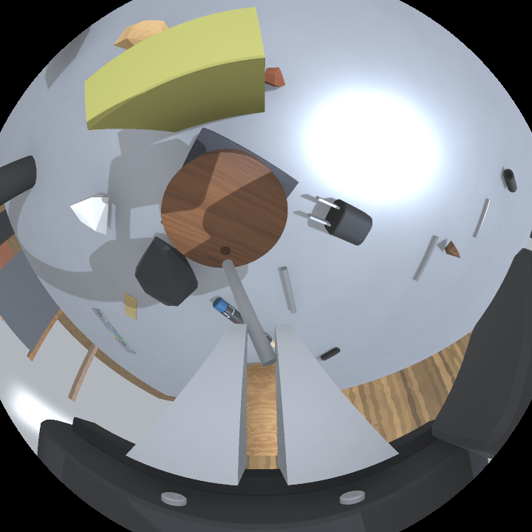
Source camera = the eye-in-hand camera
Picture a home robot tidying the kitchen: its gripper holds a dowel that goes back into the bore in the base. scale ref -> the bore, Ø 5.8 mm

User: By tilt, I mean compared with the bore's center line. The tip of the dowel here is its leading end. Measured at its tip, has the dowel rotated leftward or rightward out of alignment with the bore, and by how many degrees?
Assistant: Leftward, 14°
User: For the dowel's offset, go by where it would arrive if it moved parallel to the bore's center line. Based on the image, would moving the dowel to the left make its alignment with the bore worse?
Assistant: No
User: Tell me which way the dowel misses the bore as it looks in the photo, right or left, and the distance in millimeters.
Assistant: Right, 1 millimeter
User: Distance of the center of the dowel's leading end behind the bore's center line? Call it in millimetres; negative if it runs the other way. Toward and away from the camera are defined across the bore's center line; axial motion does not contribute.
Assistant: 2
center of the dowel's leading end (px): x=227, y=263
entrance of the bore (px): x=225, y=250
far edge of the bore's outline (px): x=225, y=255
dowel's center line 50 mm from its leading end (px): x=265, y=353
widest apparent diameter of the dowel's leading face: 11 px
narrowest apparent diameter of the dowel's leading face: 8 px
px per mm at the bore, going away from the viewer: 1.5
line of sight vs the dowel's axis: 40°
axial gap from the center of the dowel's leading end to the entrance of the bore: 8 mm
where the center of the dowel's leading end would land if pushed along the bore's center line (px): x=227, y=254
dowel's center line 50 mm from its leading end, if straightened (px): x=230, y=360
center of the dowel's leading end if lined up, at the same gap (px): x=225, y=260
